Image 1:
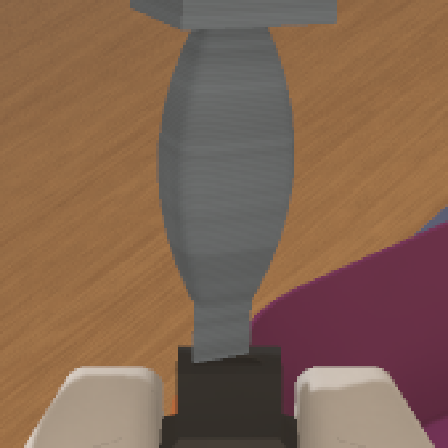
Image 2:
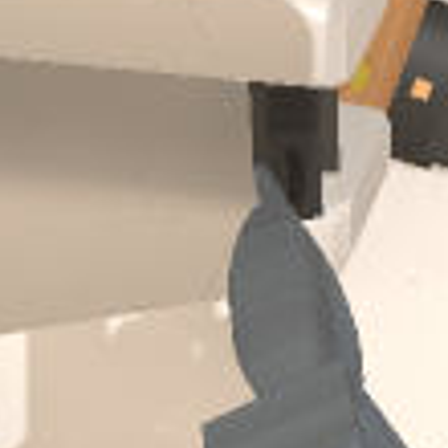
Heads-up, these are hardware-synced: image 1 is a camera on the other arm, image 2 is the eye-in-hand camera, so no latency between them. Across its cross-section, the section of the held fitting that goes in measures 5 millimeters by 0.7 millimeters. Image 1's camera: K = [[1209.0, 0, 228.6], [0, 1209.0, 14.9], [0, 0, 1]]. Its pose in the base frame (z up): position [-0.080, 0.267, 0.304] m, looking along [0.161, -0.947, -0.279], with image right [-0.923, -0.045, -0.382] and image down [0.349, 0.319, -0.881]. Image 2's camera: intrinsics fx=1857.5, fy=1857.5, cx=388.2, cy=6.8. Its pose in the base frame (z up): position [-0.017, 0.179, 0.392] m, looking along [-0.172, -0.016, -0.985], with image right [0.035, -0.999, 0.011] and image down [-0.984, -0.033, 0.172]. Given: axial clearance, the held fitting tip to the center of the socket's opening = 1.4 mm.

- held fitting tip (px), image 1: (219, 356)
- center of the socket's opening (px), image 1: (229, 359)
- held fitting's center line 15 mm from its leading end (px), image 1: (225, 172)
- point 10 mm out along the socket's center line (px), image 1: (229, 246)
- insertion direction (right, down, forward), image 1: [0.00, 0.96, 0.27]
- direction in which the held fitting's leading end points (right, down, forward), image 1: [-0.03, 0.99, 0.16]
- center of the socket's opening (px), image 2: (295, 177)
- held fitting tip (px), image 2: (271, 181)
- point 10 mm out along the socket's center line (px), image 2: (297, 260)
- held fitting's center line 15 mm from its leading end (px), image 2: (293, 316)
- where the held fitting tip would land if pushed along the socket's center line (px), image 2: (271, 170)
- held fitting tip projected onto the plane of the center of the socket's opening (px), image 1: (219, 372)
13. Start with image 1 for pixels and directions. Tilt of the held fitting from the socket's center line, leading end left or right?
left
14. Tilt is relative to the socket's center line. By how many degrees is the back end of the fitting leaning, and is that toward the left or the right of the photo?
2°, toward the right.
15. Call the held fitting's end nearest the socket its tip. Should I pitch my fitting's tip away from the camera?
Yes.
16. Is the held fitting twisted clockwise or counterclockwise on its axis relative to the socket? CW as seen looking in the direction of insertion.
counterclockwise
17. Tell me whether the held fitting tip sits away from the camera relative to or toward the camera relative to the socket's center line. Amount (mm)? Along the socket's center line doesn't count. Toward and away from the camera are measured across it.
1.9 mm toward
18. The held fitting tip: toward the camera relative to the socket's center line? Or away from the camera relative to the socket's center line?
toward
